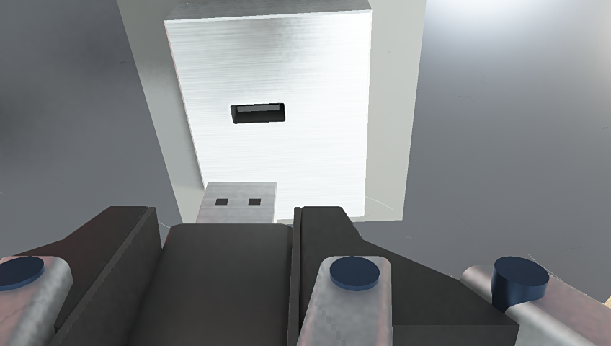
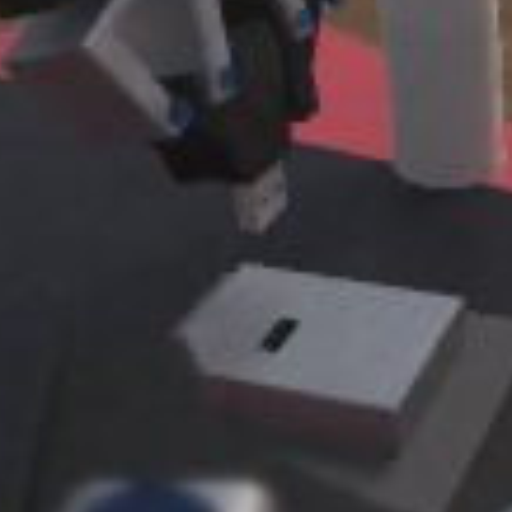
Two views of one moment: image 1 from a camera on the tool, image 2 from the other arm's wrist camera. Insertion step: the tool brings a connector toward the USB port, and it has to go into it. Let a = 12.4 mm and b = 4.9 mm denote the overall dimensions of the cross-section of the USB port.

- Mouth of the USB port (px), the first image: (258, 113)
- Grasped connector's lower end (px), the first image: (243, 191)
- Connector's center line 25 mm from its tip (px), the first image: (220, 313)
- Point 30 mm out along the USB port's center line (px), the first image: (242, 195)
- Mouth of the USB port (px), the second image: (278, 335)
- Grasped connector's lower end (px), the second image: (263, 218)
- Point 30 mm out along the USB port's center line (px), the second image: (263, 213)
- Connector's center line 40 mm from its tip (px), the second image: (240, 34)
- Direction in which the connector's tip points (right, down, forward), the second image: [0.12, 0.86, 0.49]
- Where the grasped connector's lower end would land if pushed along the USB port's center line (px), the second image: (278, 334)
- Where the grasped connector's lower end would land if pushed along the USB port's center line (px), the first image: (258, 112)

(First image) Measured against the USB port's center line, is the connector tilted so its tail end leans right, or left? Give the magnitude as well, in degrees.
0 degrees

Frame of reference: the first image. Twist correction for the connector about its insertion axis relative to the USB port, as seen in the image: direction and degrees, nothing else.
counterclockwise 3°

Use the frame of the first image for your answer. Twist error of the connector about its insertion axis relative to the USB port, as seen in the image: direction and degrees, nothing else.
clockwise 3°

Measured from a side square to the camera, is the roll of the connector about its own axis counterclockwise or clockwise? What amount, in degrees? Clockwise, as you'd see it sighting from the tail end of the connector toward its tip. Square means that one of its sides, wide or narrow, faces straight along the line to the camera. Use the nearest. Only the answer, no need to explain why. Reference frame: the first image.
Counterclockwise, 13 degrees
